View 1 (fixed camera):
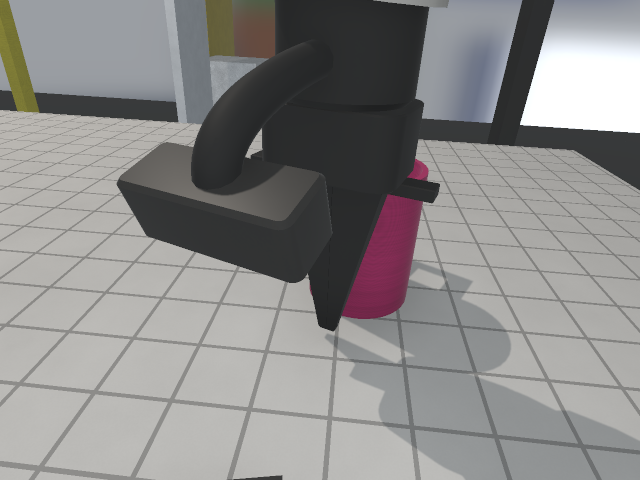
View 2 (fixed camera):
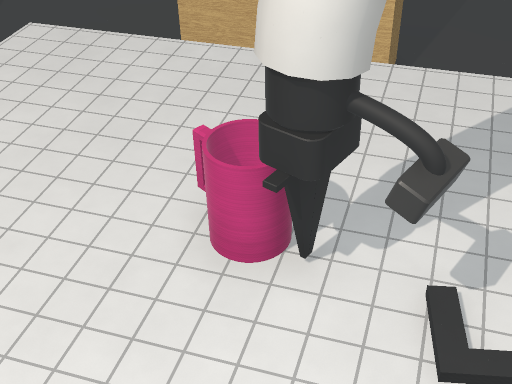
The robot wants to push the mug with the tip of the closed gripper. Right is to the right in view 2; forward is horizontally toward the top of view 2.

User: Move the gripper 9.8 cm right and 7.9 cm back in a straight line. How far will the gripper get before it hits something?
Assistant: About 10.3 cm
